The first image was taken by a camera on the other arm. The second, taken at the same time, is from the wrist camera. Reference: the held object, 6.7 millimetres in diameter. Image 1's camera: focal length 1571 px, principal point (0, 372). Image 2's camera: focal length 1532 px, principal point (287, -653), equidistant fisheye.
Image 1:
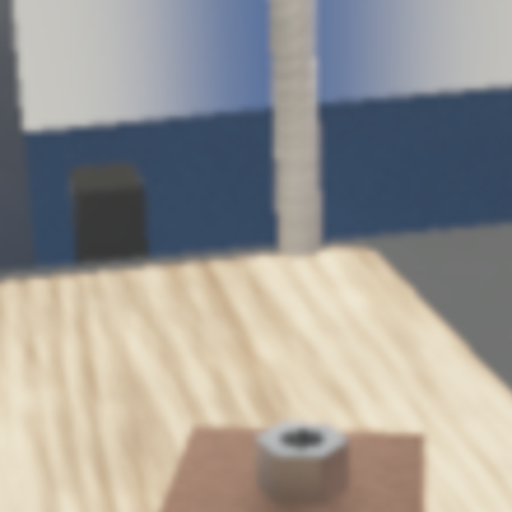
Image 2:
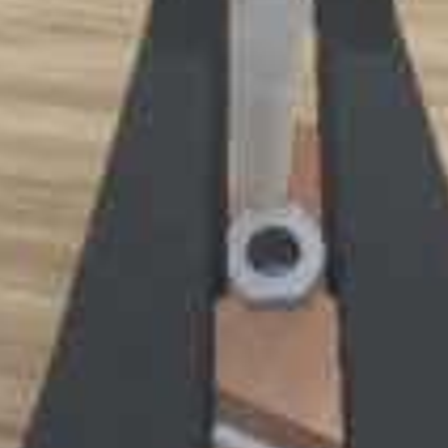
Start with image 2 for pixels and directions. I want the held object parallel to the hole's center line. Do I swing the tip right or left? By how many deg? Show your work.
Tip at (258, 186)
50 mm back along its center line: (267, 30)
If it were straight, that would be at (222, 27)
The difference has a component of 42.7 px right
At about 10.87 px/mm, that's 42.7 / 10.87 = 3.9 mm
Its top leans asin(3.9 / 50) = 4° that way, so its tip points left
=> Right, 4°
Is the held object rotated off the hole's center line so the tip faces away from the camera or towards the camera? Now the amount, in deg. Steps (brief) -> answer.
If it were straight, the held object would be seen about 18° from end-on
It's seen about 17° from end-on
Its top leans 18 - 17 = 1° towards the camera, so its tip points away from the camera
=> Away, 1°
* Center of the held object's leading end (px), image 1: (300, 252)
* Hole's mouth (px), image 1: (301, 438)
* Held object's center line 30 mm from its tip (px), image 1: (293, 65)
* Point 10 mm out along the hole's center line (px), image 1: (301, 384)
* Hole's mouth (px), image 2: (273, 251)
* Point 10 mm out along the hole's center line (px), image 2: (269, 233)
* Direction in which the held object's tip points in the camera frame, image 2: [-0.03, 0.74, 0.67]
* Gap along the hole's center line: 32.9 mm
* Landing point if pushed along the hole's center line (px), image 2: (274, 254)
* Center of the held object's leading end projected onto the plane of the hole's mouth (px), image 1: (303, 437)
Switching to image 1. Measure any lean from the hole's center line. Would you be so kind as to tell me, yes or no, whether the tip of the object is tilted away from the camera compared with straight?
No
